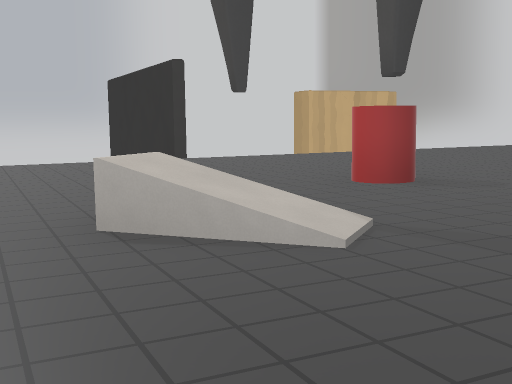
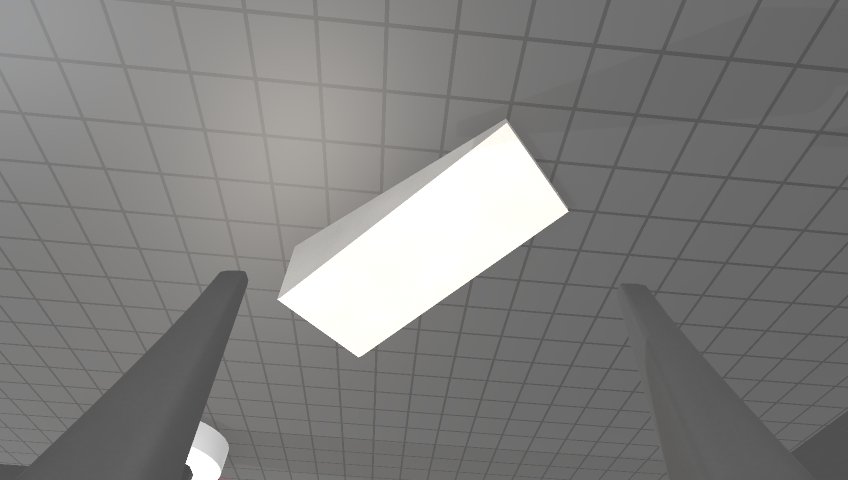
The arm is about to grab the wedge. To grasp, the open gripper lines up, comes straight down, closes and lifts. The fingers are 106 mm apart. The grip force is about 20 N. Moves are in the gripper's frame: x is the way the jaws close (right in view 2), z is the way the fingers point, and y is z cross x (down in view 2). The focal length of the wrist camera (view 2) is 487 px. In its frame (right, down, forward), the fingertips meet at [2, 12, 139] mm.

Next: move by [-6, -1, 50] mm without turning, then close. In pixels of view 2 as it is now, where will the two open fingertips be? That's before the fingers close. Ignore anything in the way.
[271, 173] and [565, 182]

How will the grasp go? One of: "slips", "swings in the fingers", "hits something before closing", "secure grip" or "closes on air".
slips
